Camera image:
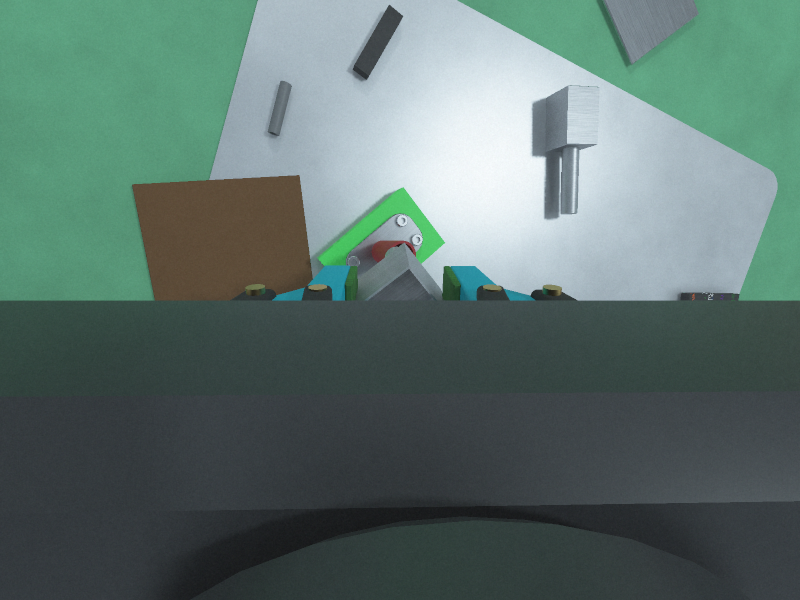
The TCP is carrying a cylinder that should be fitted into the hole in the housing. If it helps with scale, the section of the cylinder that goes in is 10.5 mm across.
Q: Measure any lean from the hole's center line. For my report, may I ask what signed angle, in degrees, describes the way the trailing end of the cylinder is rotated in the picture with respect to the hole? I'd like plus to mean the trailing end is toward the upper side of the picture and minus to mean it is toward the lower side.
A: -11°
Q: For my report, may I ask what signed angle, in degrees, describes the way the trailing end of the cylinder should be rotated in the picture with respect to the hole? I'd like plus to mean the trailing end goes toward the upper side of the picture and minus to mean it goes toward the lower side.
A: +11°
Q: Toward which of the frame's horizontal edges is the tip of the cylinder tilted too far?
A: Toward the top edge
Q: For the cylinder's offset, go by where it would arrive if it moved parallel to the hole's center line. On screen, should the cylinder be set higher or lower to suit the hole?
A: higher
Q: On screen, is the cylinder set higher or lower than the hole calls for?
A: lower
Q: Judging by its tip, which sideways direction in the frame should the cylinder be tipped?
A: Left
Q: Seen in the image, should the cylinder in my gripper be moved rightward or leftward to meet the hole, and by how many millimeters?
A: Rightward, 3.7 mm
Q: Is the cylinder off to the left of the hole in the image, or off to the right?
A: It's off to the left.
